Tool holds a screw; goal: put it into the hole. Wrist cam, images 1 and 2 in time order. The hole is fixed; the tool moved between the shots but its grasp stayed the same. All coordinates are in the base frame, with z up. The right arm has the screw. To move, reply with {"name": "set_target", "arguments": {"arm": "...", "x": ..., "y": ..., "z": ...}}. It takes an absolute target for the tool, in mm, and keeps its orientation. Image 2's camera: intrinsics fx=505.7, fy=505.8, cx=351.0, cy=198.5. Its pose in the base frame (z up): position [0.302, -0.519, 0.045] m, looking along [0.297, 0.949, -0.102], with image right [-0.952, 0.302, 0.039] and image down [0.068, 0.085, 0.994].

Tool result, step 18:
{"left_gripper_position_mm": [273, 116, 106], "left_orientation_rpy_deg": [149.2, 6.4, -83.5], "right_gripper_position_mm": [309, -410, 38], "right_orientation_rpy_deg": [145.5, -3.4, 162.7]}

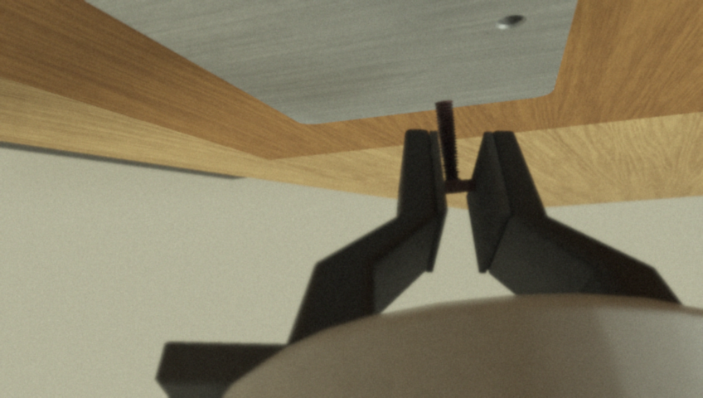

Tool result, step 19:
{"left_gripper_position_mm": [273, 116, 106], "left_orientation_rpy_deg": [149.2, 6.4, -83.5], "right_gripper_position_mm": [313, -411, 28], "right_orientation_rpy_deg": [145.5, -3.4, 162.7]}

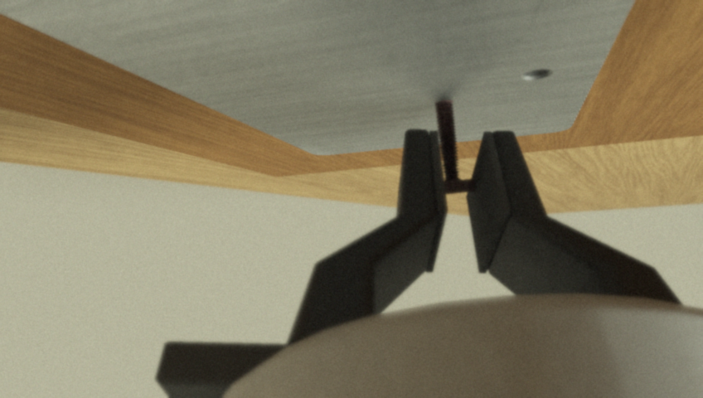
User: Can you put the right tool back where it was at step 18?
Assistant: {"name": "set_target", "arguments": {"arm": "right", "x": 309, "y": -410, "z": 38}}
